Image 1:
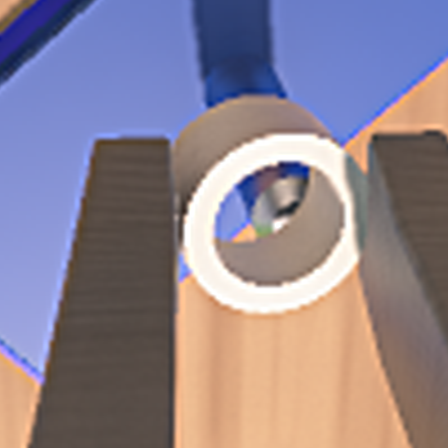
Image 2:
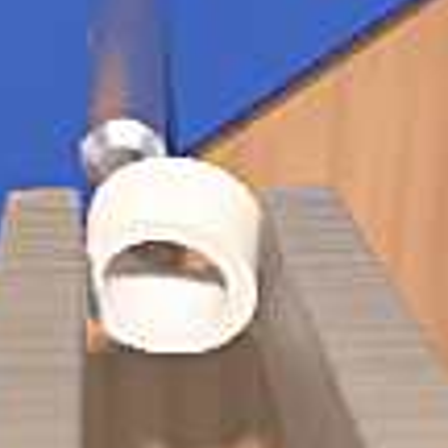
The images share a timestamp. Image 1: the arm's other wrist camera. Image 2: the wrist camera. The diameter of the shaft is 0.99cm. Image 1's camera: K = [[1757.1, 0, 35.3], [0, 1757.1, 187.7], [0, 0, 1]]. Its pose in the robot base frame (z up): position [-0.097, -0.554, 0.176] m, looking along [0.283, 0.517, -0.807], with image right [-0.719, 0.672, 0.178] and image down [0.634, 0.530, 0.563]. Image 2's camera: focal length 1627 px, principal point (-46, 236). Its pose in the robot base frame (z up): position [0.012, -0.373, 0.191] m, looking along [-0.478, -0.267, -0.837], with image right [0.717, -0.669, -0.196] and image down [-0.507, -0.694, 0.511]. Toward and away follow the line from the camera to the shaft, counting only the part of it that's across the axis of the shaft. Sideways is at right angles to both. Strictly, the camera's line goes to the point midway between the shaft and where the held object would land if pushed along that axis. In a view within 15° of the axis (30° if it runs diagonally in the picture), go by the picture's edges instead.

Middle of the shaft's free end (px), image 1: (299, 223)
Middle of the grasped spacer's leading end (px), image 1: (246, 181)
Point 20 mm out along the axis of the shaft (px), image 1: (341, 323)
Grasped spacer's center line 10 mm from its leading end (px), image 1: (276, 220)
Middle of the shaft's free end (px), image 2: (122, 166)
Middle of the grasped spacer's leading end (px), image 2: (175, 224)
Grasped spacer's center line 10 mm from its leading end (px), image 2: (165, 282)
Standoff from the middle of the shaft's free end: 1.7 mm
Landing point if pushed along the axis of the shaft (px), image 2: (175, 216)
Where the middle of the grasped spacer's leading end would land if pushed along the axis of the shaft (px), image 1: (243, 174)
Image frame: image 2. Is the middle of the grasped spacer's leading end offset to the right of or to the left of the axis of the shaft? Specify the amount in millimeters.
Right, 6.3 mm
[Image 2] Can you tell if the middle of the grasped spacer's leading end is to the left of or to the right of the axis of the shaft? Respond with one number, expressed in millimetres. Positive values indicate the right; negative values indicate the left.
6.3
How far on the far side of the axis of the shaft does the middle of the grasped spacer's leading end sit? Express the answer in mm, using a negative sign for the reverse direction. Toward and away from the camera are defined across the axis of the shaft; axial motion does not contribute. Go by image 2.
7.0
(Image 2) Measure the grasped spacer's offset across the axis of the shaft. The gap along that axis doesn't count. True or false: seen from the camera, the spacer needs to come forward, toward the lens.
True
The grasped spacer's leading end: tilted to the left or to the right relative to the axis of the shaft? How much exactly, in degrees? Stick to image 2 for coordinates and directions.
Right, 7°
